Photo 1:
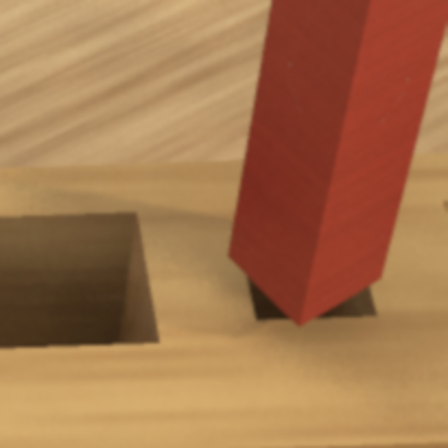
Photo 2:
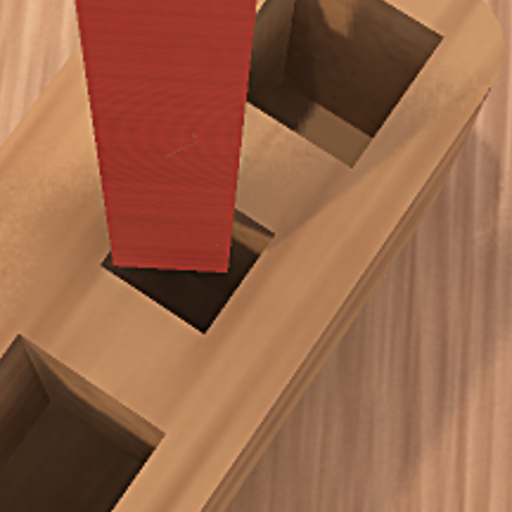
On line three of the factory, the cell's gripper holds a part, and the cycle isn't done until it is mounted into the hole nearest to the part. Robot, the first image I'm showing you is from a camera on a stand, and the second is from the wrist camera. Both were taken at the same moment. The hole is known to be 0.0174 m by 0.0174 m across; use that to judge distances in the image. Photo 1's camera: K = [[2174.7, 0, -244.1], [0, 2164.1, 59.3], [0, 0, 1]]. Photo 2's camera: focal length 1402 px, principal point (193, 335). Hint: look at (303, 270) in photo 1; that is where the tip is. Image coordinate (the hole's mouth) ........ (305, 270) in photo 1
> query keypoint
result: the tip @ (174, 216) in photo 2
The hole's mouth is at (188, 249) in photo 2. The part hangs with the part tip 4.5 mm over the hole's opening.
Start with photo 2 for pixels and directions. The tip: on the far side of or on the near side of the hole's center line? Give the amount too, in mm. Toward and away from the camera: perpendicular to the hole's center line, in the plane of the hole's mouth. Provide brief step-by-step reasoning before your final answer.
Photo 2: tip at (174, 216), hole at (188, 249)
Photo 1: tip at (303, 270), hole at (305, 270)
Let g be the gap along the axis, d the offset away from photo 2's camera, and s the offset to the right in photo 2
s ≈ -1.8 mm
In photo 2 it looks 4.4 mm out along the axis: 0.31 g + 0.95 d + 0.01 s = 4.4
In photo 1 it looks 0.0 mm out along the axis: 0.63 g - 0.64 d + 0.43 s = 0.0
Solving: g = 4.5 mm, d = 3.2 mm
So: 3.2 mm to the far side
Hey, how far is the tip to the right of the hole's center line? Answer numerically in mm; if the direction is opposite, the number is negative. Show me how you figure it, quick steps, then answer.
Tip at (174, 216), hole at (188, 249)
Gap along the axis ≈ 4.5 mm
Pushed straight in, it lands at (174, 227)
Its miss has a component of 13.2 px left
Scale that way ≈ 7.25 px/mm
Offset = 13.2 / 7.25 = 1.8 mm
So: -1.8
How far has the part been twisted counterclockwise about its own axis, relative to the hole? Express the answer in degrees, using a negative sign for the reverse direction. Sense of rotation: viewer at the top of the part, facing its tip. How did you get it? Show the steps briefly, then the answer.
Across its tip, its midline runs from (122, 213) to (226, 220)
Matched to the hole, that would run from (131, 189) to (217, 244)
So it's rolled about 31° counterclockwise
So: 31
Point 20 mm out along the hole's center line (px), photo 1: (326, 182)
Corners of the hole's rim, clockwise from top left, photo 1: (235, 226), (353, 222), (377, 316), (255, 320)
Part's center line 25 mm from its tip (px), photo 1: (327, 156)
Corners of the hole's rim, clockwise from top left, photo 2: (172, 167), (275, 234), (204, 334), (99, 265)
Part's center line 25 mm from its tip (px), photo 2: (173, 143)
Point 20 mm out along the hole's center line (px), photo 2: (187, 199)
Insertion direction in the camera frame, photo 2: [0.00, 0.25, 0.97]
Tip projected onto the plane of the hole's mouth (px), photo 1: (298, 289)
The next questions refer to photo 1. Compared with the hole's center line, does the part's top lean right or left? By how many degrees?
1° left
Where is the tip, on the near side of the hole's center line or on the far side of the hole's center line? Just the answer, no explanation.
Near side
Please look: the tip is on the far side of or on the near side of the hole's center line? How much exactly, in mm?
3.7 mm to the near side
